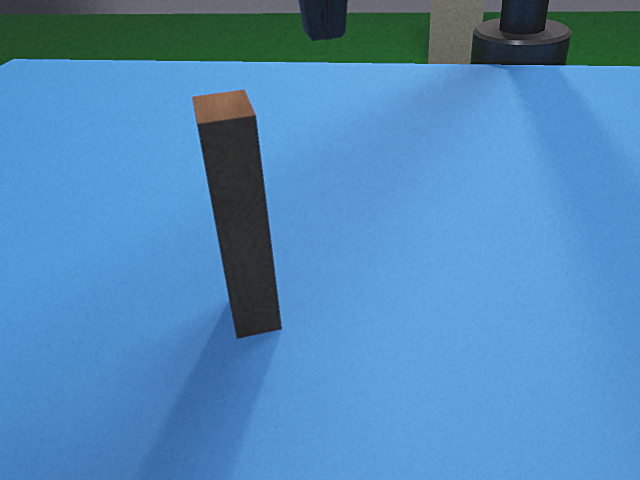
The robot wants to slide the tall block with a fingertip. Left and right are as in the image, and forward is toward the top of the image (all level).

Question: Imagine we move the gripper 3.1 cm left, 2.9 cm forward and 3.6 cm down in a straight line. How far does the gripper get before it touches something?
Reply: All the way
